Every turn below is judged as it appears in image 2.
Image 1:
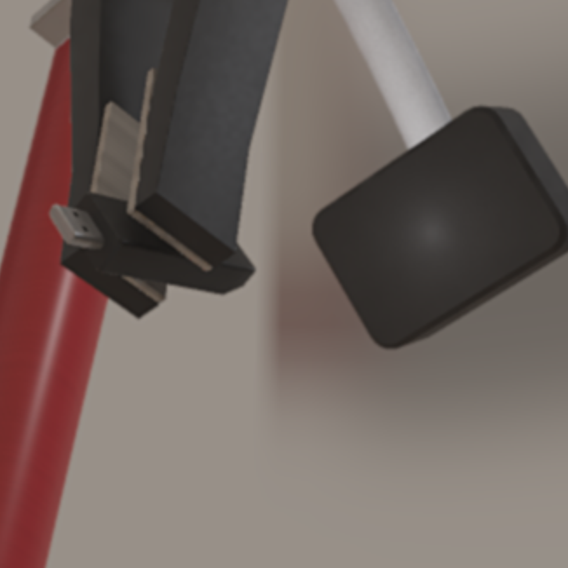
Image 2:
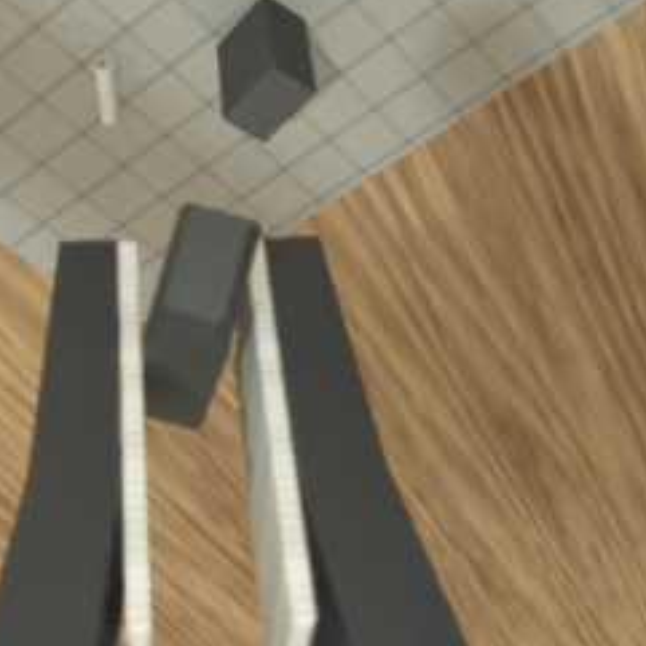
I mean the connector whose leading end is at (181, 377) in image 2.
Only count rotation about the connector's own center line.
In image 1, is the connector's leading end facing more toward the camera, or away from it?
toward
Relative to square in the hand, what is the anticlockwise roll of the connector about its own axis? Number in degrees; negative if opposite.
-17
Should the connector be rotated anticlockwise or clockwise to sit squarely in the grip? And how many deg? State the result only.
anticlockwise, 17°
